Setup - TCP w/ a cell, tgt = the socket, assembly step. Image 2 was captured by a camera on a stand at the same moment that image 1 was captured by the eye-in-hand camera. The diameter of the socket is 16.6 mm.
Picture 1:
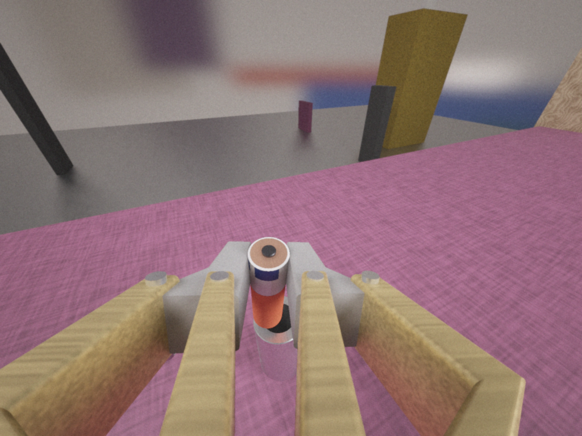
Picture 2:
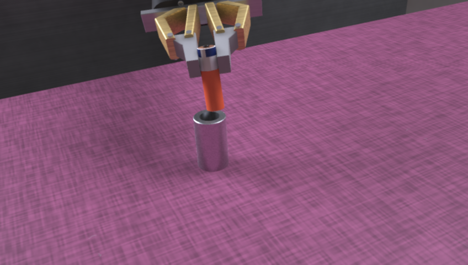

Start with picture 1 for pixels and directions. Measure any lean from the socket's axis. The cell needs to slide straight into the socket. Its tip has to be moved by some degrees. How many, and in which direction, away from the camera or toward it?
9.3 degrees, toward the camera.
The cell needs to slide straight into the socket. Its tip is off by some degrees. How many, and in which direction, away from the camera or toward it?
9.3 degrees, away from the camera.
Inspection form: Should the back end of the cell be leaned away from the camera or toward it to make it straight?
The back end should be leaned 9.3° away from the camera.
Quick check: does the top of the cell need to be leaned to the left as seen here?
Yes.
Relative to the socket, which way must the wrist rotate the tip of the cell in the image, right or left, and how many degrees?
Right, 3.5 degrees
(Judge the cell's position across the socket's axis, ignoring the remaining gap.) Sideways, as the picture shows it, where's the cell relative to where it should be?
Too far left
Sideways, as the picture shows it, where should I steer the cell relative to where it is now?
Further right
